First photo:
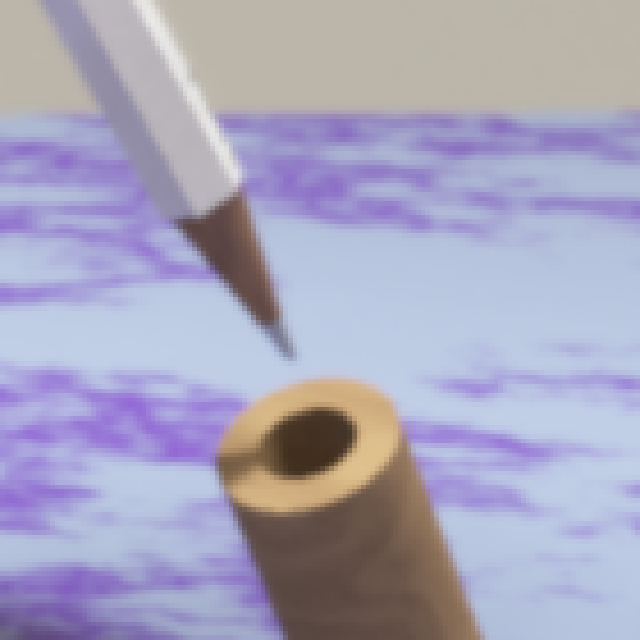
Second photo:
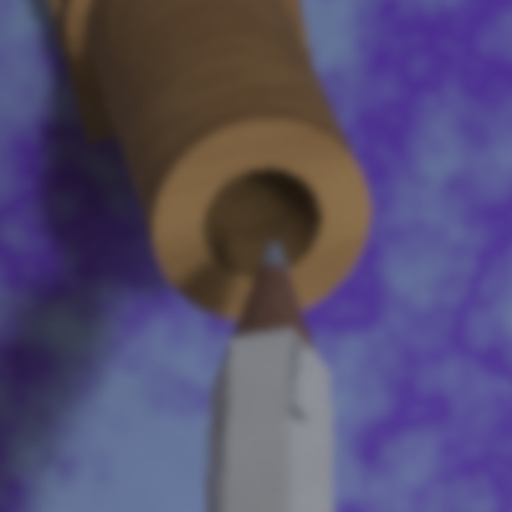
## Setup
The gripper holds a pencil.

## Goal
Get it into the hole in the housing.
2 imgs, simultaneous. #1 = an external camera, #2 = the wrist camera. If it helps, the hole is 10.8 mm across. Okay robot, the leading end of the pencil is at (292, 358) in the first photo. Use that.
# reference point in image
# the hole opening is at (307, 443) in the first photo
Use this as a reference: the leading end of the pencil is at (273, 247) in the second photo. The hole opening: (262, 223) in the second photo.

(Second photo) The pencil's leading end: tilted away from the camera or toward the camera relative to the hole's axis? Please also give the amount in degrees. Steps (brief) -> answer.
Leading end at (273, 247)
30 mm back along its center line: (269, 431)
If it were straight, that would be at (344, 429)
The difference has a component of 22.4 px toward the camera
At about 10.75 px/mm, that's 22.4 / 10.75 = 2.1 mm
Its rear end leans asin(2.1 / 30) = 4° that way, so its leading end points away from the camera
Answer: 4 degrees away
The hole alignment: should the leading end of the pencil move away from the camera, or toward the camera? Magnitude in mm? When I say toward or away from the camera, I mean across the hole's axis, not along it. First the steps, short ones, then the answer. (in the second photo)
The second photo: leading end at (273, 247), hole at (262, 223)
The first photo: leading end at (292, 358), hole at (307, 443)
Let g be the gap along the axis, d the offset away from the second photo's camera, and s the offset to the right in the second photo
s ≈ 0.2 mm
In the second photo it looks 2.2 mm out along the axis: 0.49 g + 0.87 d = 2.2
In the first photo it looks 8.7 mm out along the axis: 0.76 g - 0.53 d - 0.37 s = 8.7
Solving: g = 9.6 mm, d = -2.9 mm
Answer: 2.9 mm away
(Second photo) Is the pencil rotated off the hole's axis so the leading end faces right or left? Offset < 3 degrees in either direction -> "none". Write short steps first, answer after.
Leading end at (273, 247)
30 mm back along its center line: (269, 431)
If it were straight, that would be at (344, 429)
The difference has a component of 70.5 px left
At about 12.79 px/mm, that's 70.5 / 12.79 = 5.5 mm
Its rear end leans asin(5.5 / 30) = 11° that way, so its leading end points right
Answer: right
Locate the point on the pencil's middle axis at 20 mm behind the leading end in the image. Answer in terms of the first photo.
(209, 208)
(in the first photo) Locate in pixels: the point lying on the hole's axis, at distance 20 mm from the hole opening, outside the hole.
(252, 303)
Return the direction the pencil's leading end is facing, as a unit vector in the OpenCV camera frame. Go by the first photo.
[0.49, 0.78, 0.39]
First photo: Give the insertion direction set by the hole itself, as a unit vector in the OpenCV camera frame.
[0.38, 0.75, 0.55]
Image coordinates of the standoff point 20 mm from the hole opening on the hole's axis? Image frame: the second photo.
(305, 335)
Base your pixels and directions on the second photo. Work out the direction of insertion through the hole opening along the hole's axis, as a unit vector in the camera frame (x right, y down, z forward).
[-0.18, -0.66, 0.73]
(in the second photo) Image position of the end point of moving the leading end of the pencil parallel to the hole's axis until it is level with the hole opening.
(253, 196)
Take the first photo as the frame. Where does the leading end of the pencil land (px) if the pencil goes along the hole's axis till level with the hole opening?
(317, 424)
